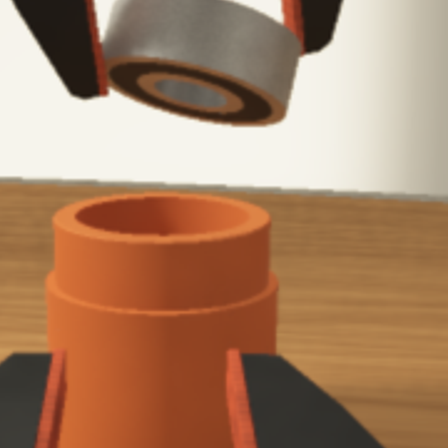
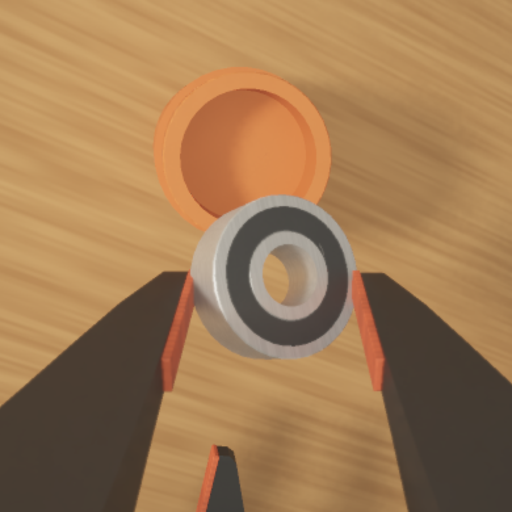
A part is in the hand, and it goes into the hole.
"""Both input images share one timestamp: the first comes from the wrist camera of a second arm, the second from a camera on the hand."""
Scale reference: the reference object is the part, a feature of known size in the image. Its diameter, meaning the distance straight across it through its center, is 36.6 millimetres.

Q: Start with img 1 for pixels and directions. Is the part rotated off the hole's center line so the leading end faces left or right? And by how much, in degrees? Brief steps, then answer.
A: Leading end at (190, 93)
10 mm back along its center line: (202, 44)
If it were straight, that would be at (190, 39)
The difference has a component of 12.4 px right
At about 5.41 px/mm, that's 12.4 / 5.41 = 2.3 mm
Its back end leans asin(2.3 / 10) = 13° that way, so its leading end points left
=> left, 13°
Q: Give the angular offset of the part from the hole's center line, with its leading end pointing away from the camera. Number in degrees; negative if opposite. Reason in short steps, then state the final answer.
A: If it were straight, the part would be seen about 83° from end-on
It's seen about 106° from end-on
Its back end leans 106 - 83 = 23° farther from the camera, so its leading end points closer to the camera
=> -23
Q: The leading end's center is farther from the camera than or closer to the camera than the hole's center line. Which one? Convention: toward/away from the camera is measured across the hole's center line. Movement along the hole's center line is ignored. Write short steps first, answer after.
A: Leading end at (190, 93), hole at (162, 214)
Gap along the axis ≈ 29.1 mm
Pushed straight in, it lands at (188, 246)
Its miss has a component of 30.9 px closer to the camera
Scale that way ≈ 1.16 px/mm
Offset = 30.9 / 1.16 = 26.6 mm
=> closer
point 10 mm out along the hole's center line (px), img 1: (162, 168)
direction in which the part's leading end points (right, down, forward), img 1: [-0.23, 0.97, -0.10]
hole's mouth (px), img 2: (249, 158)
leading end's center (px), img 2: (263, 281)
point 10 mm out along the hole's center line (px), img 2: (255, 161)
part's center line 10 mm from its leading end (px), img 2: (283, 276)
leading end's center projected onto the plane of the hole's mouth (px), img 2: (245, 256)
